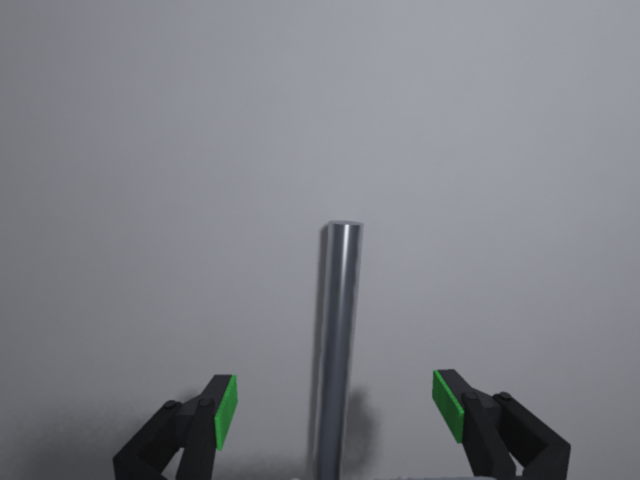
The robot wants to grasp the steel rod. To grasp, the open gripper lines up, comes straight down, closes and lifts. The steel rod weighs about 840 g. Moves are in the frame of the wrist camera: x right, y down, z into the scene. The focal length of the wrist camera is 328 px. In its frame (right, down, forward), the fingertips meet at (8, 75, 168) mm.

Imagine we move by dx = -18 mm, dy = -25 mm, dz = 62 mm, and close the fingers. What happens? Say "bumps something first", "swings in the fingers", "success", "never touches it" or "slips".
never touches it

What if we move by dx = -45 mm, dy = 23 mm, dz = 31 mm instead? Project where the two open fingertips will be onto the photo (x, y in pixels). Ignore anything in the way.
(175, 403) and (340, 399)

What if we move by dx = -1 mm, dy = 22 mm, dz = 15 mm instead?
(242, 415) and (421, 410)
